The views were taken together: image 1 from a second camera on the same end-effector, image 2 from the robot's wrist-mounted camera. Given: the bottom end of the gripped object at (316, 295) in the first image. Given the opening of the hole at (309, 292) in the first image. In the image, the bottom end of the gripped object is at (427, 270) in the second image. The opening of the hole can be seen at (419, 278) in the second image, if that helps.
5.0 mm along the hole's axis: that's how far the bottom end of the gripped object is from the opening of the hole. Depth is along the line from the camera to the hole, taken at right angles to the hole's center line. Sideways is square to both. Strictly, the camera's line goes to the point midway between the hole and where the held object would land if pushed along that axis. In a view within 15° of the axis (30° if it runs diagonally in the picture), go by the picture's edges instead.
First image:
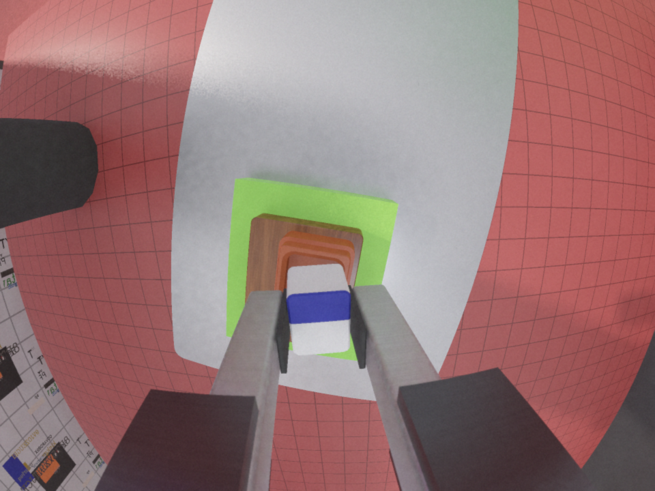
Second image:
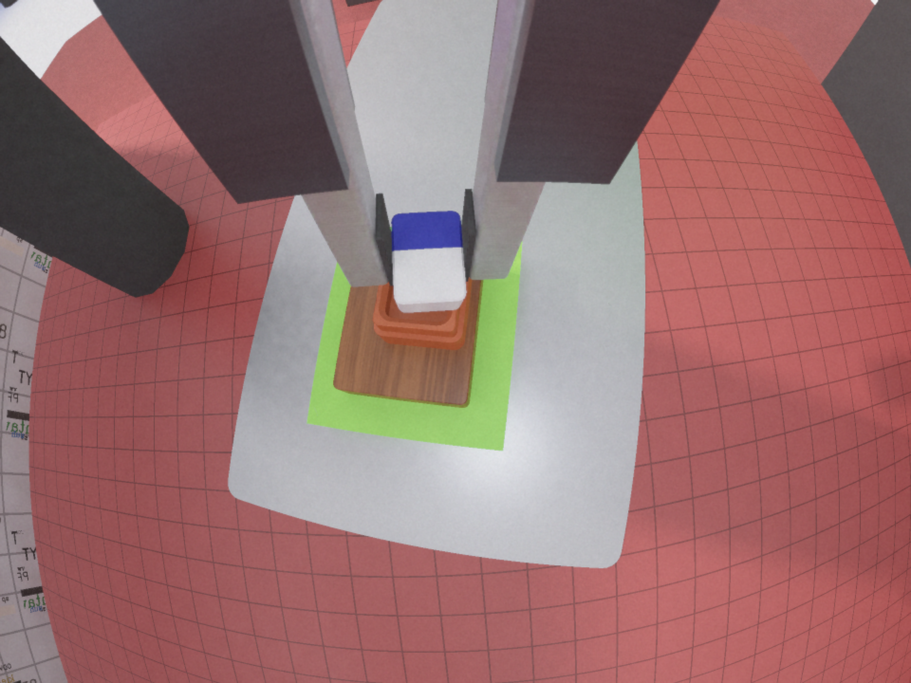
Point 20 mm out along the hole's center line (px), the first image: (303, 312)
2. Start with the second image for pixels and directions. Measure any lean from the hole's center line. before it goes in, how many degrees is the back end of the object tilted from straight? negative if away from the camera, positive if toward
+12.7°
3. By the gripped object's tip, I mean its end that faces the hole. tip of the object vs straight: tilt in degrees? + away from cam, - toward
+12.7°
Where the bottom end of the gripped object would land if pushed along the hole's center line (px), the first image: (317, 290)
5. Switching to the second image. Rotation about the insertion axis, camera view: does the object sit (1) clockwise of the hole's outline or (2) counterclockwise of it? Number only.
2
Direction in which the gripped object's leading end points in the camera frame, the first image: [-0.09, -0.41, 0.91]
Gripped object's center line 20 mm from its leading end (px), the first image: (320, 325)
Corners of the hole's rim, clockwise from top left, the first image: (287, 254), (341, 263), (330, 326), (280, 317)
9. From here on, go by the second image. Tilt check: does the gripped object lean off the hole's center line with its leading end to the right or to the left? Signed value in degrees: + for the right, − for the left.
-4.8
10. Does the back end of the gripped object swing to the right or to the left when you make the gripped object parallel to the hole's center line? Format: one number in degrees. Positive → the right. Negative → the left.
-4.8
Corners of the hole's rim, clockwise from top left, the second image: (396, 240), (455, 243), (445, 321), (382, 315)
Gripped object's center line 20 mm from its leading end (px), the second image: (428, 256)
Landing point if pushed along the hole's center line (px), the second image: (429, 275)
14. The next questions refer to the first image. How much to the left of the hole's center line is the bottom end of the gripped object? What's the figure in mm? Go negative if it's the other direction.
-3
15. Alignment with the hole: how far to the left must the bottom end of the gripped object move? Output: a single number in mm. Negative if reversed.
3
